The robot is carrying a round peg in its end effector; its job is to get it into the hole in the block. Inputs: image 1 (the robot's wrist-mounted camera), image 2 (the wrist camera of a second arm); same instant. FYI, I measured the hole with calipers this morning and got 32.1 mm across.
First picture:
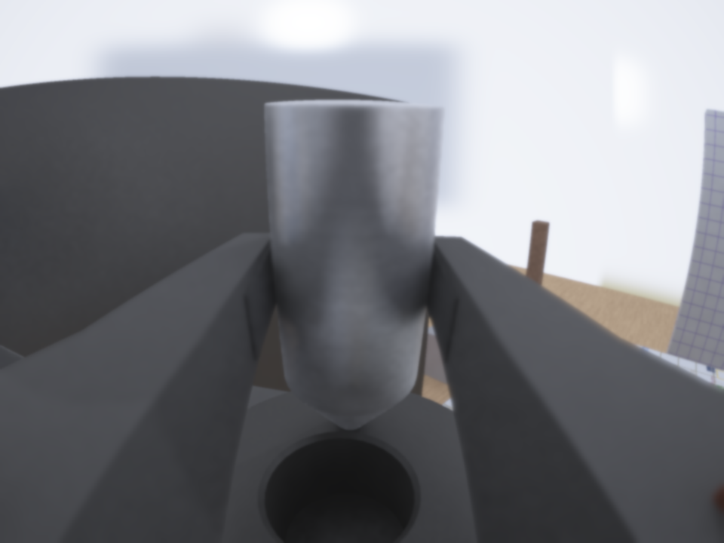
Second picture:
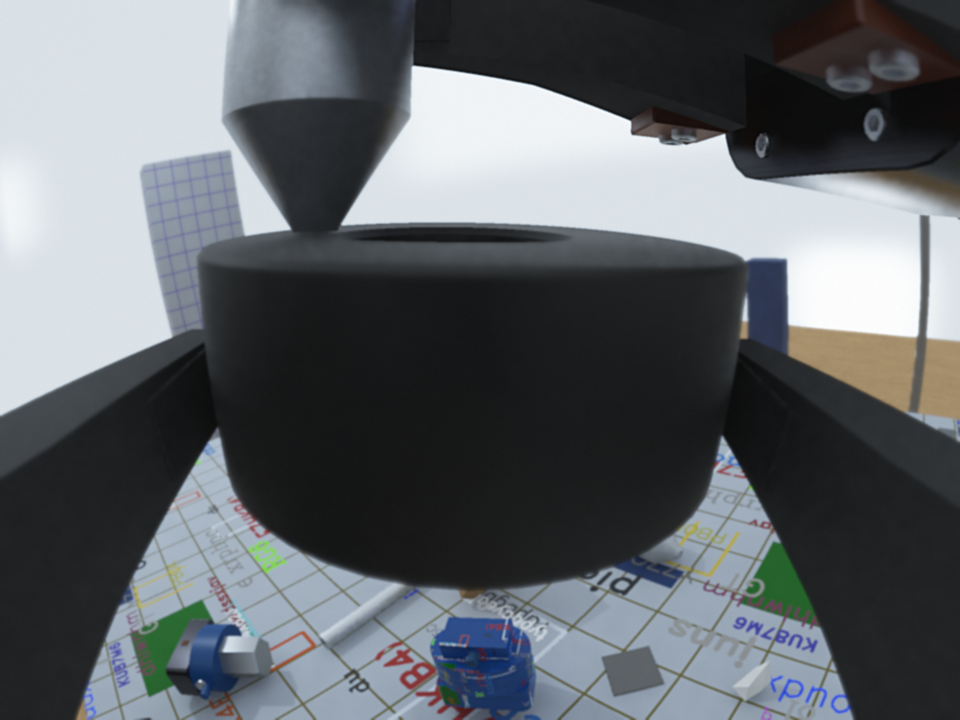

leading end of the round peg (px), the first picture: [350, 419]
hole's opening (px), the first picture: [338, 491]
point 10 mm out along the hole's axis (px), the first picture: [335, 466]
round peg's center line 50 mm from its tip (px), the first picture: [352, 224]
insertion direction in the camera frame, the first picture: [0.01, 0.89, 0.46]
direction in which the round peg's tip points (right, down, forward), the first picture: [-0.02, 0.89, 0.45]
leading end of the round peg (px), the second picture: [315, 231]
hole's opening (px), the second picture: [451, 233]
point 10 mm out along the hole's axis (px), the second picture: [452, 163]
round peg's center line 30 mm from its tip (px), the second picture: [319, 42]
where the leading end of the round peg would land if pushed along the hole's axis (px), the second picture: [315, 233]
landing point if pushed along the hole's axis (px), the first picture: [350, 420]
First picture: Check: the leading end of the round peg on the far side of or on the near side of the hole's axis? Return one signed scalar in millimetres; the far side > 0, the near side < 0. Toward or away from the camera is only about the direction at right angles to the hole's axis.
21
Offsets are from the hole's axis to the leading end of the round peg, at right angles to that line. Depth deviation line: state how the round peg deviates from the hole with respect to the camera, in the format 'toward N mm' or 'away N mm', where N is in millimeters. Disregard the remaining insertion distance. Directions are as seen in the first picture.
away 21 mm
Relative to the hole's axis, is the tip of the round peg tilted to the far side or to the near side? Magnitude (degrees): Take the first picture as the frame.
0 degrees
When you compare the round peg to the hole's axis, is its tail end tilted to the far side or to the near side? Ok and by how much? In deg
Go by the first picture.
0 degrees
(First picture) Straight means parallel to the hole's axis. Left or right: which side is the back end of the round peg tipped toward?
Right
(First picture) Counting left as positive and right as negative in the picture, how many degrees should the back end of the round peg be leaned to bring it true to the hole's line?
2°
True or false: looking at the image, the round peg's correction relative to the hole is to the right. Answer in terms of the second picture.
True
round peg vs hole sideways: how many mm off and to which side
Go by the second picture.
20 mm, left
